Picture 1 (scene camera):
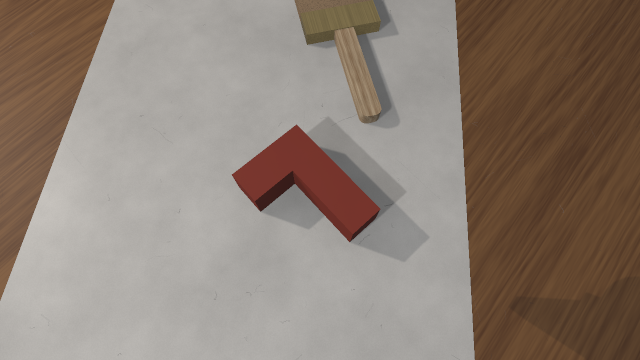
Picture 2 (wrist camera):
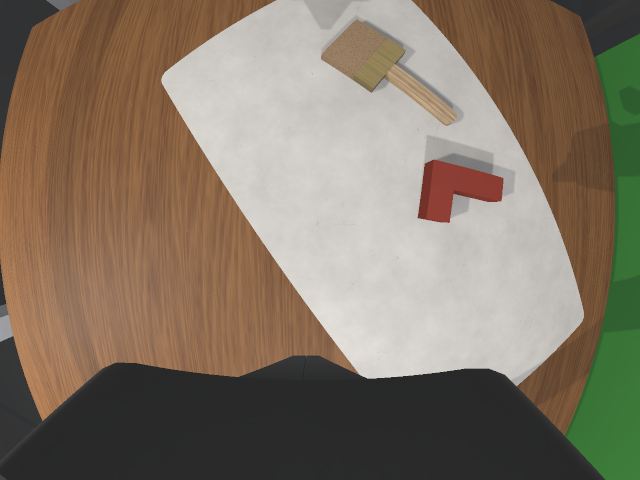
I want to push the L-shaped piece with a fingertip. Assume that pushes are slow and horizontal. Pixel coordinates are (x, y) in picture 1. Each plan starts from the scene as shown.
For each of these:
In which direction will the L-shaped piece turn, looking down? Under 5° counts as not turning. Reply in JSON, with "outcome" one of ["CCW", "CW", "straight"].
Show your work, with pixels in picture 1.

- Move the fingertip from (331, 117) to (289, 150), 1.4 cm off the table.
Center of mass: (306, 181)
Looking along the push, its line passes 2.9 cm right of the center of mass.
Pushing on the right turns it counterclockwise.
Answer: {"outcome": "CCW"}

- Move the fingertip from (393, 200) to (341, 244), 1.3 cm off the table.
Center of mass: (306, 181)
Looking along the push, its line passes 5.3 cm left of the center of mass.
Pushing on the left turns it clockwise.
Answer: {"outcome": "CW"}

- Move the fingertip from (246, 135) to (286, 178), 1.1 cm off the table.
Center of mass: (306, 181)
Looking along the push, its line passes 0.9 cm right of the center of mass.
Pushing on the right turns it counterclockwise.
Answer: {"outcome": "CCW"}
